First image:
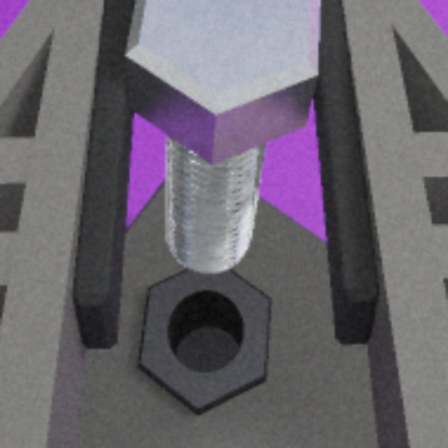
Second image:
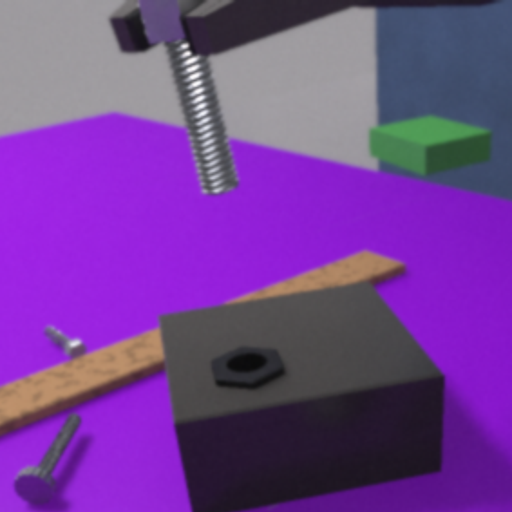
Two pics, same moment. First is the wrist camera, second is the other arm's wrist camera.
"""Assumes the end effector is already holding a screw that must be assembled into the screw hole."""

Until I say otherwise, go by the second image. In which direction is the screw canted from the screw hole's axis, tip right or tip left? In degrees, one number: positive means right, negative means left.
+6
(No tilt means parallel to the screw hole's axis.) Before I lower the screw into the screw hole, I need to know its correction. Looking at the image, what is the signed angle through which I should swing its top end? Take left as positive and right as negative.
-6°
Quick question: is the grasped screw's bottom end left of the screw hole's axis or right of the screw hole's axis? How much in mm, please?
Left, 0.6 mm
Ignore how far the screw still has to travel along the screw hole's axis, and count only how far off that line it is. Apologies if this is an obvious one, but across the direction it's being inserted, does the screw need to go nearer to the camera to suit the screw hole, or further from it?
nearer
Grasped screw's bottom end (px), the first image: x=208, y=234
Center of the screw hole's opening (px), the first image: x=205, y=330
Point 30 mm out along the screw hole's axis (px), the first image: x=200, y=261
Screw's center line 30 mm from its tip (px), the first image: x=223, y=60
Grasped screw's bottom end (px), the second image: x=220, y=188
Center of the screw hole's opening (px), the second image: x=246, y=362
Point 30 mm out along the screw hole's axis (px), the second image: x=229, y=235
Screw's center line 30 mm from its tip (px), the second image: x=179, y=22
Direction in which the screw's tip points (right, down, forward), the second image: [0.19, 0.79, 0.59]
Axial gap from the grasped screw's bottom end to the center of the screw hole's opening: 39.4 mm
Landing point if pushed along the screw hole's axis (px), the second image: x=244, y=361
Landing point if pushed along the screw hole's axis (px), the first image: x=213, y=331
